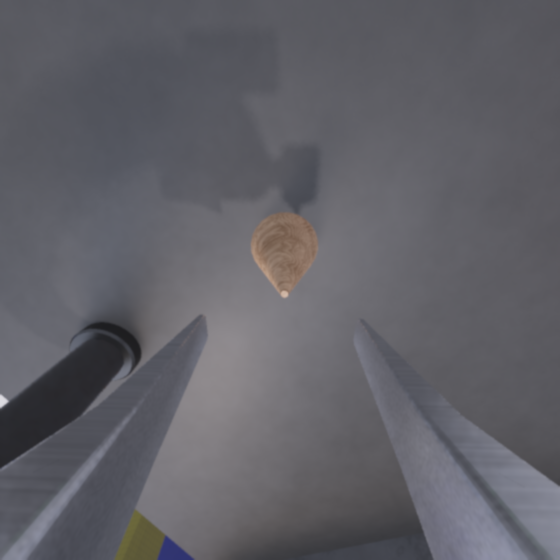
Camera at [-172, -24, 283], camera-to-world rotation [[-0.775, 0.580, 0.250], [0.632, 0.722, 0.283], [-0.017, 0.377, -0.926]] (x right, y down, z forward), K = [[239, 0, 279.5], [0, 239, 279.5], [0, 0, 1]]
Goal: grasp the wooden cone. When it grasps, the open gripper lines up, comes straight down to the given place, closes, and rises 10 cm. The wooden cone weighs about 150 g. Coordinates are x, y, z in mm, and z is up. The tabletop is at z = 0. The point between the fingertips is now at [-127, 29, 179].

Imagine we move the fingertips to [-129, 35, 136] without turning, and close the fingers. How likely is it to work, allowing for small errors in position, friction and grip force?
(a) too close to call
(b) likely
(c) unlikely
c
